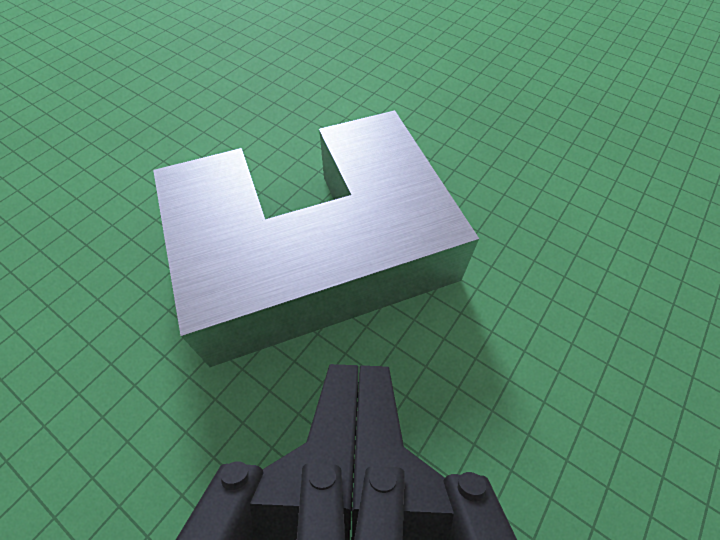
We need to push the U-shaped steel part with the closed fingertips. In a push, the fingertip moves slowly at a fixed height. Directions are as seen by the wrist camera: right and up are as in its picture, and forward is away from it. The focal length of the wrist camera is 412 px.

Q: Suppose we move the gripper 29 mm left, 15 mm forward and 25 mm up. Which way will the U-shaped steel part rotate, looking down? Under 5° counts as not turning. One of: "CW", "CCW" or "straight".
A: CW
